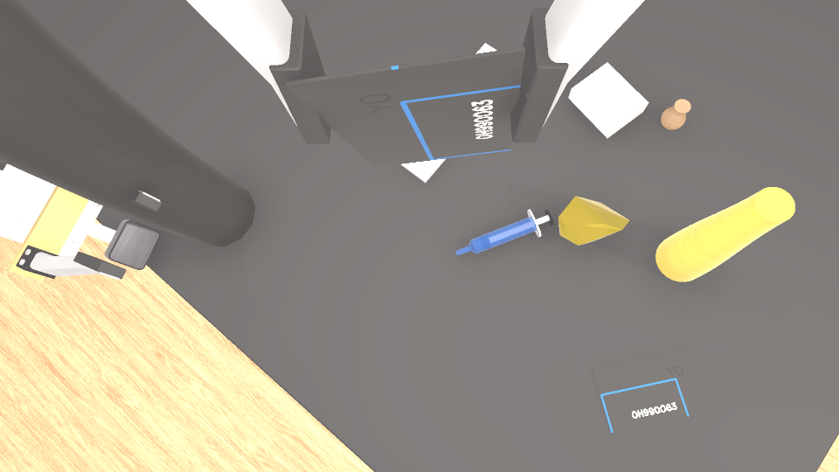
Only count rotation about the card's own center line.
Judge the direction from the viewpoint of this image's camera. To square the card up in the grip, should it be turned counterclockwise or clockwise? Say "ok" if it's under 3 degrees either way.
Clockwise
